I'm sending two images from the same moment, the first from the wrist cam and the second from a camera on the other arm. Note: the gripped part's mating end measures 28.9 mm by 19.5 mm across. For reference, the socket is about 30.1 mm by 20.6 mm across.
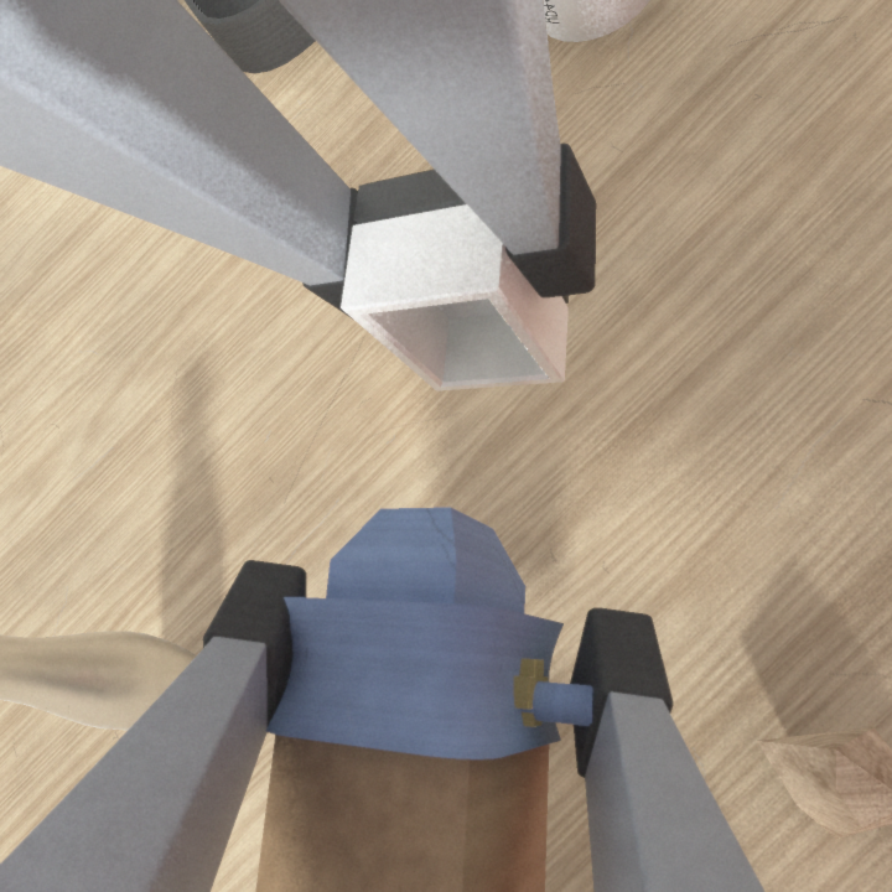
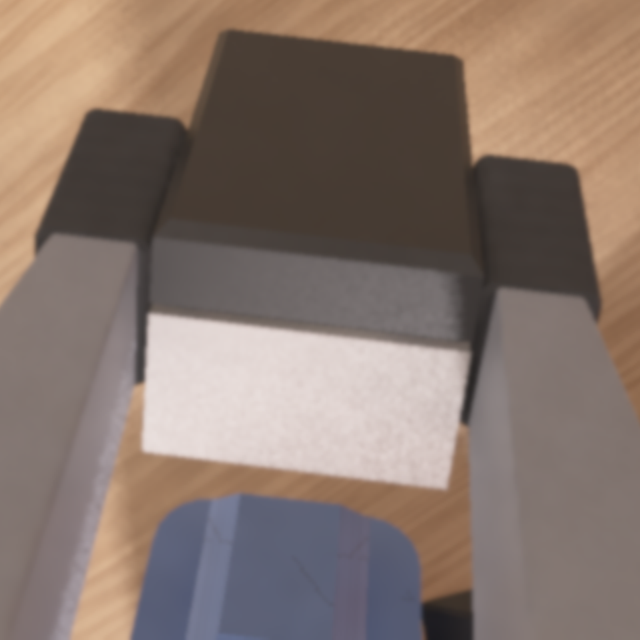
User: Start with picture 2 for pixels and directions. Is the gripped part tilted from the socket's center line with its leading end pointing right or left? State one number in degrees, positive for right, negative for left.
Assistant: -1
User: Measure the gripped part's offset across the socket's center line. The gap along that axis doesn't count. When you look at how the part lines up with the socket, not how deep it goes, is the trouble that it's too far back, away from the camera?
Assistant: No
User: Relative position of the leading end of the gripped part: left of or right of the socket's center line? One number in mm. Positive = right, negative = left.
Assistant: 0.0
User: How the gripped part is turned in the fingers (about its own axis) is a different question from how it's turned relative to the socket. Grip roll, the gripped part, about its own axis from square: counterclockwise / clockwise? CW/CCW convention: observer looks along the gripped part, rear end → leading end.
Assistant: counterclockwise
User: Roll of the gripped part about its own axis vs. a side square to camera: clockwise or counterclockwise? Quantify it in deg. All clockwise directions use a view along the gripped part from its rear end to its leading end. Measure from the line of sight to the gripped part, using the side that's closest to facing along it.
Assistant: counterclockwise, 1°
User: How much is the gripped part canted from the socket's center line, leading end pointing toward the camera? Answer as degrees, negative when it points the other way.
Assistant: 1
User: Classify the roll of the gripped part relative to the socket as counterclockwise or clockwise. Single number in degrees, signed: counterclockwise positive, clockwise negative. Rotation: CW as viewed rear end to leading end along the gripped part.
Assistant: 0
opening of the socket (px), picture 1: (461, 349)
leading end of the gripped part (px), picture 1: (439, 519)
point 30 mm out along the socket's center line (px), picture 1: (445, 522)
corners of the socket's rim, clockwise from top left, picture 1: (365, 316), (486, 301), (545, 377), (442, 385)
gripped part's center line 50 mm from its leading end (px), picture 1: (413, 877)
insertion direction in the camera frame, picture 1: [0.09, -0.96, 0.28]
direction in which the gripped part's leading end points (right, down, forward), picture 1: [0.07, -0.96, 0.27]
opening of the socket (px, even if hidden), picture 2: (309, 330)
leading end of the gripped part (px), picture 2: (283, 565)
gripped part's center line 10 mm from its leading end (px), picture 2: (277, 628)
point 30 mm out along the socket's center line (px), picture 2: (285, 546)
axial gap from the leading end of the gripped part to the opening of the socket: 30.0 mm
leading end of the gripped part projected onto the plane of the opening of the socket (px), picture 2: (307, 346)
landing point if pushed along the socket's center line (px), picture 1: (456, 343)
